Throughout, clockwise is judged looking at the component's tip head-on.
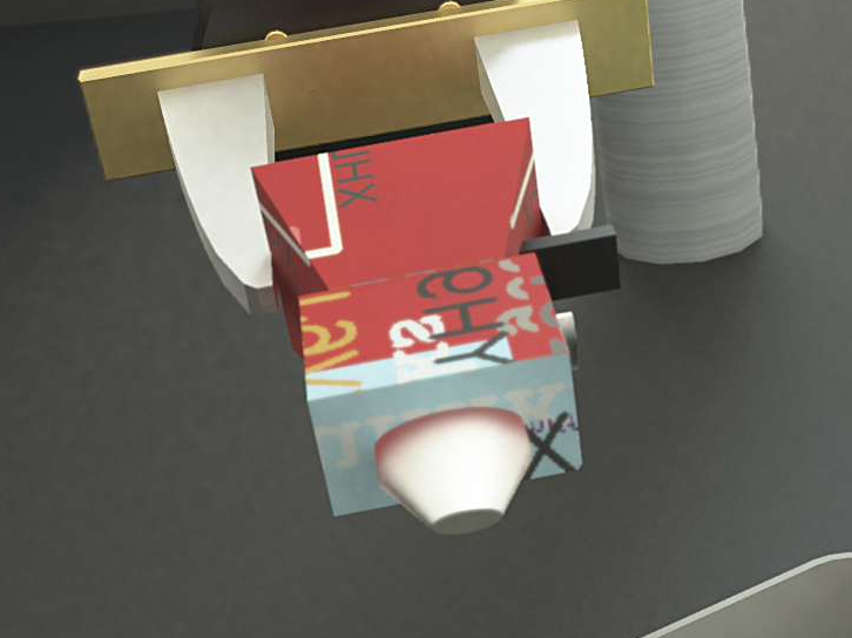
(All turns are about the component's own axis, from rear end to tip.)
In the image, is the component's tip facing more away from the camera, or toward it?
Toward
